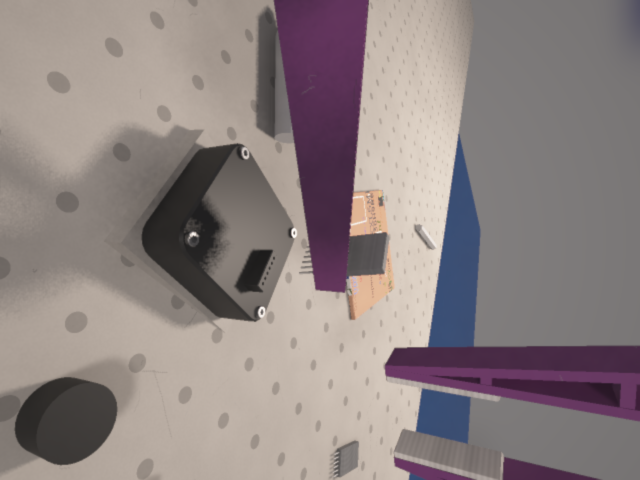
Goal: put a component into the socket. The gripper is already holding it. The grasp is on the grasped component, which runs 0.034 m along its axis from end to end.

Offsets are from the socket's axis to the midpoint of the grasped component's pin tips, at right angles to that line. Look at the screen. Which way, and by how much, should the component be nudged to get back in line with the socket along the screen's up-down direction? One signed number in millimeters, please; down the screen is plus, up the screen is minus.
+4.9 mm
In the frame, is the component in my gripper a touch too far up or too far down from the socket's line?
up
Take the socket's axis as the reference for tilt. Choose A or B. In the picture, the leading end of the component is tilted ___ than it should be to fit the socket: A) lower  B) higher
A
